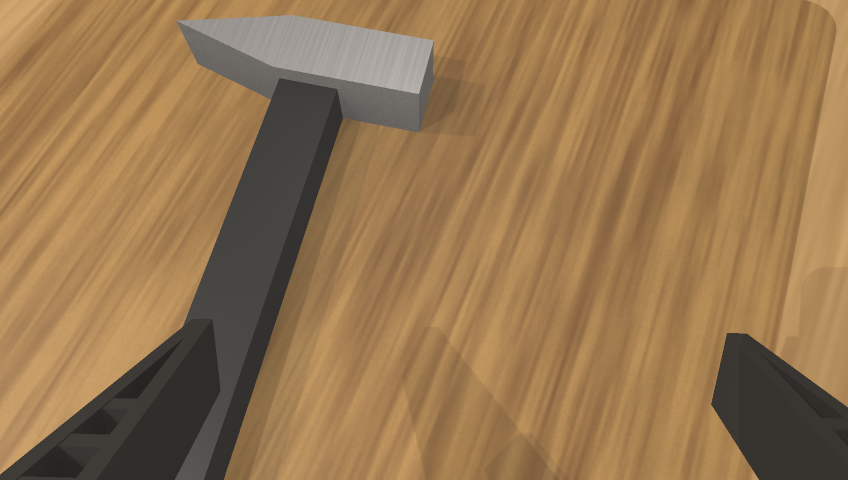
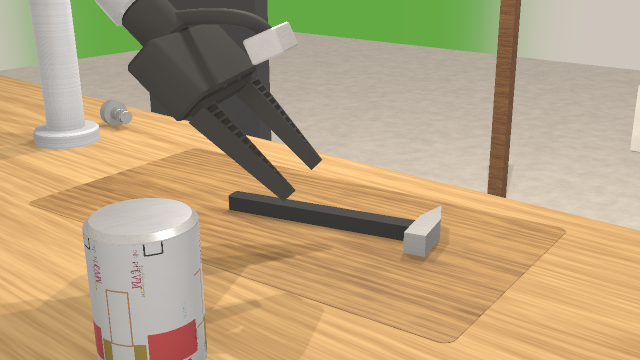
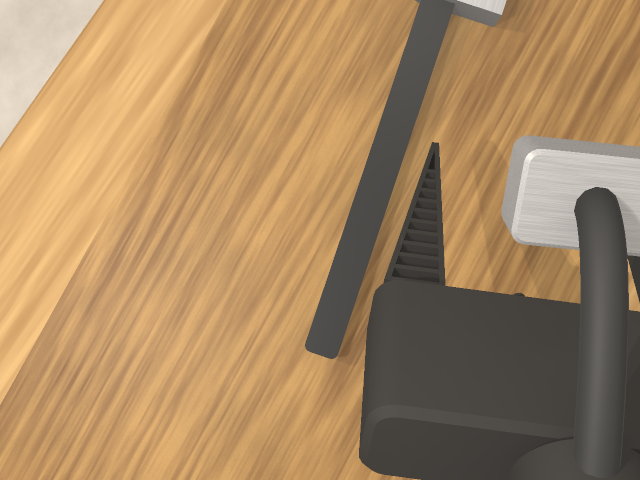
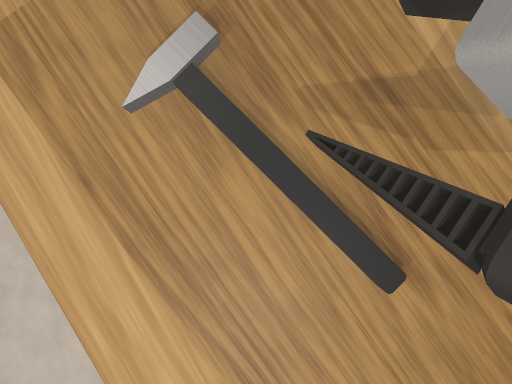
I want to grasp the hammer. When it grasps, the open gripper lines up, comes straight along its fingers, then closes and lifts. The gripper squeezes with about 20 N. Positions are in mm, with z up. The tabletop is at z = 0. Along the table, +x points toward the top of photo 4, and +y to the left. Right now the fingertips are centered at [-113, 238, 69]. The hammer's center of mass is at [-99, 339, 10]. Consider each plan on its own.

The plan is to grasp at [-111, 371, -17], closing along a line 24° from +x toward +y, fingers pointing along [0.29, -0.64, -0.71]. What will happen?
A finger hits the table on the way in.

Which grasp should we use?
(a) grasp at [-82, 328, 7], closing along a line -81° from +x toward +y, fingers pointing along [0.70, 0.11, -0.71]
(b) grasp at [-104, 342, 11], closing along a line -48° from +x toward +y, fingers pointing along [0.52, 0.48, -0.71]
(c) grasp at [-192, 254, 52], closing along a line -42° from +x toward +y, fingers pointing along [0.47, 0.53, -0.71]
(b)

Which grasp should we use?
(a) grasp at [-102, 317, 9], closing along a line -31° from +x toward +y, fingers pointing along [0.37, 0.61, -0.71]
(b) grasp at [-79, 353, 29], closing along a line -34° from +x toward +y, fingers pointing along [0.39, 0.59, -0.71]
(a)

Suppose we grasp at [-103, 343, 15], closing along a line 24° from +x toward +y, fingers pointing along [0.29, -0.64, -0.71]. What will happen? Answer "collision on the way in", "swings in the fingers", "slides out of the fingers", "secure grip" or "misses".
secure grip

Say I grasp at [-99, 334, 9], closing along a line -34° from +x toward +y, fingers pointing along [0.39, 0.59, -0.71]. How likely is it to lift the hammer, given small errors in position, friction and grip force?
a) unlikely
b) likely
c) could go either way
c

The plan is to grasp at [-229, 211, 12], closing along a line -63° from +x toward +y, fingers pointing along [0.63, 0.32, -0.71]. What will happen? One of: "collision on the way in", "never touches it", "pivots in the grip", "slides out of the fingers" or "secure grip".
pivots in the grip

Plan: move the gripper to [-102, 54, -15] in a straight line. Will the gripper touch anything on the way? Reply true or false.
true

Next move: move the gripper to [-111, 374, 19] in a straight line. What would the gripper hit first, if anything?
The hammer
